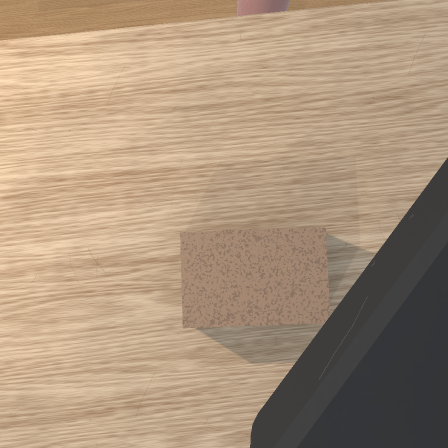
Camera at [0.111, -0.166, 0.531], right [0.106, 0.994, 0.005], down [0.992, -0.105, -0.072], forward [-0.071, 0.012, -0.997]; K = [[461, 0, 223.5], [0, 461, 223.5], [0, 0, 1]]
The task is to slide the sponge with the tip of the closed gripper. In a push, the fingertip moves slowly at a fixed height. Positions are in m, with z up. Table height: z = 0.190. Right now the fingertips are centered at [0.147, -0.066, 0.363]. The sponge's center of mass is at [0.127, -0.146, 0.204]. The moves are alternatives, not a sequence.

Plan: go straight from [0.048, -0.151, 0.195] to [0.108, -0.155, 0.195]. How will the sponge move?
It slides, and turns counterclockwise by about 10° (seen from above).

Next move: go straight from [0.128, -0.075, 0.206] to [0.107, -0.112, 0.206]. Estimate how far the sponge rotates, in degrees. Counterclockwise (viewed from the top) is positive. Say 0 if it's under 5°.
14

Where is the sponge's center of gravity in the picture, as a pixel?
[253, 276]

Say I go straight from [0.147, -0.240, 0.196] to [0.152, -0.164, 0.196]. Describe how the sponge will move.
It slides, and turns counterclockwise by about 20° (seen from above).

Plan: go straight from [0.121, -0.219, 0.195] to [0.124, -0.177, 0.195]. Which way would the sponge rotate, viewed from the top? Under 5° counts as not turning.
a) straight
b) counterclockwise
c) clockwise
a

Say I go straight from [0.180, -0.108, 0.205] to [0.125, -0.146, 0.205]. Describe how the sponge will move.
It slides, and turns counterclockwise by about 20° (seen from above).

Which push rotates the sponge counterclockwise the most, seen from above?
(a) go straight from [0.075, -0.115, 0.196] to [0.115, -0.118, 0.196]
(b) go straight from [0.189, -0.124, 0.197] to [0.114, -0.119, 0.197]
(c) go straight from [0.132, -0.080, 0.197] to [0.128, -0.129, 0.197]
(b)

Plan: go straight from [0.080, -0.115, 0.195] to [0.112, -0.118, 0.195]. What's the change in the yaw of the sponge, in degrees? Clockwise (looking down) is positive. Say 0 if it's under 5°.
17
